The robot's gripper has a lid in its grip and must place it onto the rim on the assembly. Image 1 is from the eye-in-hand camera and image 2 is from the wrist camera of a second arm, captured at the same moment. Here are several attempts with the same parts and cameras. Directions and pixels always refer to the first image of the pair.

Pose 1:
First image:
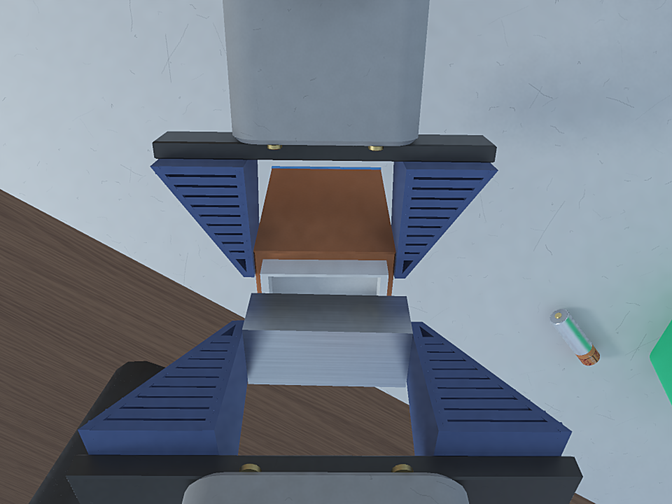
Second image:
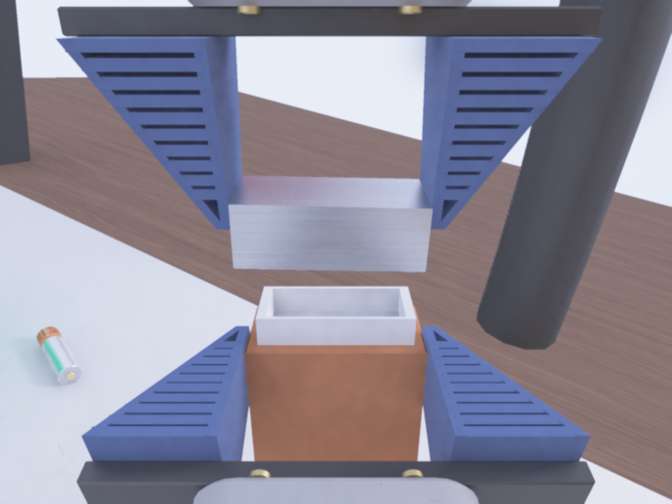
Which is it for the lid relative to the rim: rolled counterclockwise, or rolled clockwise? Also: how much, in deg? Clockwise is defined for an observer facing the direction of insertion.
0°
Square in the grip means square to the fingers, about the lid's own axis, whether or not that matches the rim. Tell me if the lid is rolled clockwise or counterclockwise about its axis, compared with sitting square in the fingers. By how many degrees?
0°
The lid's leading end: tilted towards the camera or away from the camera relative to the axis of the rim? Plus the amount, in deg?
2° away
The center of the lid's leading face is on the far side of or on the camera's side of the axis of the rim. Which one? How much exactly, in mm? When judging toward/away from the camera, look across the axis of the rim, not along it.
4.8 mm to the camera's side
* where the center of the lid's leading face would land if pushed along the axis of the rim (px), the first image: (328,284)

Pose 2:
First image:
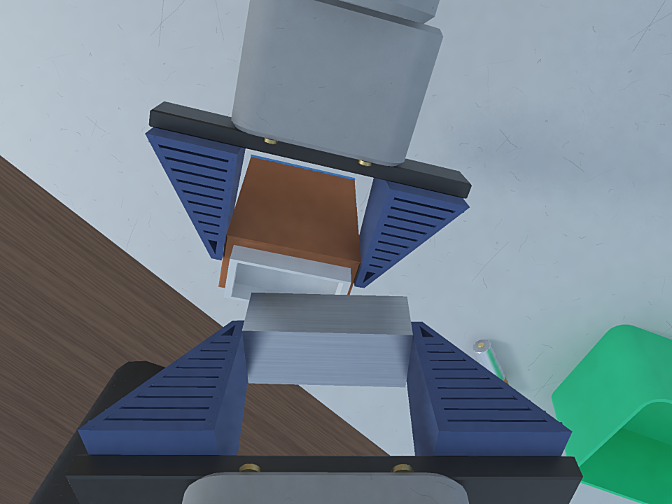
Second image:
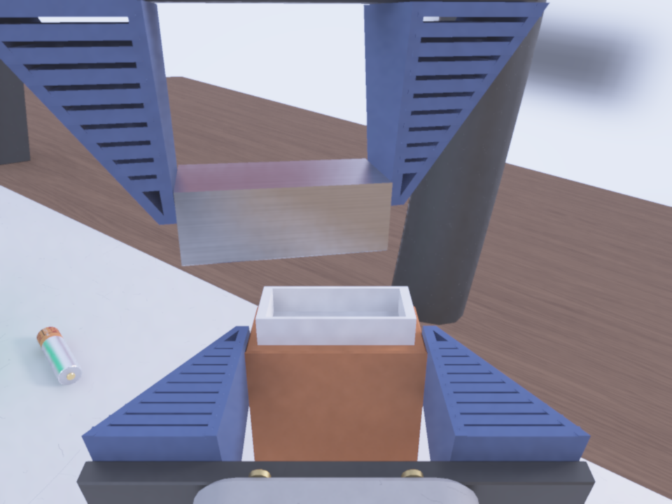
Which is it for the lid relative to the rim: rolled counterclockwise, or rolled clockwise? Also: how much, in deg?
13° counterclockwise
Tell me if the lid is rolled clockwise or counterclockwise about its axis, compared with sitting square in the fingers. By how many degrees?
0°
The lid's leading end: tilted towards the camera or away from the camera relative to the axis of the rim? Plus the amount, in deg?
0°
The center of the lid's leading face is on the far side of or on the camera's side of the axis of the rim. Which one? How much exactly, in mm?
9.6 mm to the camera's side
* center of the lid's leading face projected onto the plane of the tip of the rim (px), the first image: (329,272)
